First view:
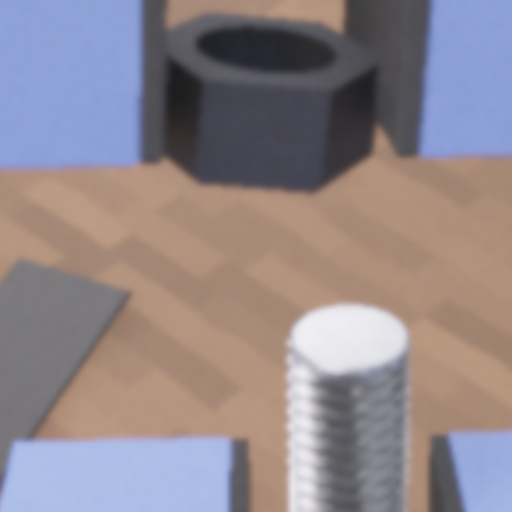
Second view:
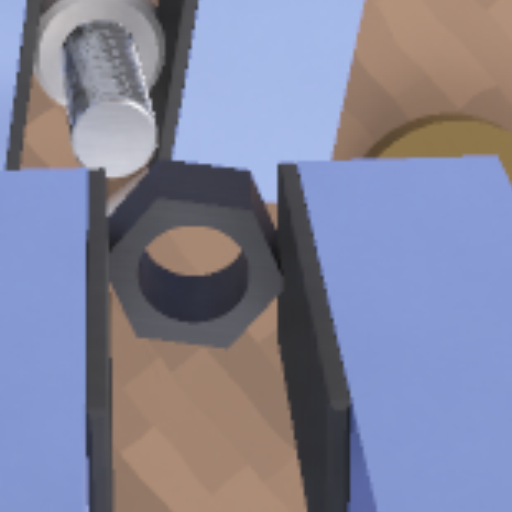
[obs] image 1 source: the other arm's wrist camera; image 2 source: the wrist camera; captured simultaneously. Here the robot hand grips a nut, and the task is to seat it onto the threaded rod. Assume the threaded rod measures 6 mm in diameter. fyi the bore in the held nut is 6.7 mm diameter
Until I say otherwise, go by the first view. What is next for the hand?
Swing the nut's tail end 6° left and 5° toward the camera, pivoting on its leading end. Shift the nut 0.0044 m right and 0.0013 m toward the camera. Then push it straight on.
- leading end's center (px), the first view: (255, 151)
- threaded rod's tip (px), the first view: (349, 336)
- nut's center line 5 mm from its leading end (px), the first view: (265, 50)
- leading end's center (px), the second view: (193, 229)
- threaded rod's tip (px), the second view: (114, 139)
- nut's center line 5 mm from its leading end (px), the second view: (193, 273)
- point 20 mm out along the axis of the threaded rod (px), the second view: (142, 290)
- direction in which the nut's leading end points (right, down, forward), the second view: [0.03, -0.32, 0.95]
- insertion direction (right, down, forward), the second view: [-0.10, -0.26, 0.96]
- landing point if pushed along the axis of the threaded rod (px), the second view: (176, 164)
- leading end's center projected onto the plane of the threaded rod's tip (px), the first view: (258, 322)

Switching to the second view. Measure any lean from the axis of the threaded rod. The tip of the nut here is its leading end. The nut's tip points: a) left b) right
b
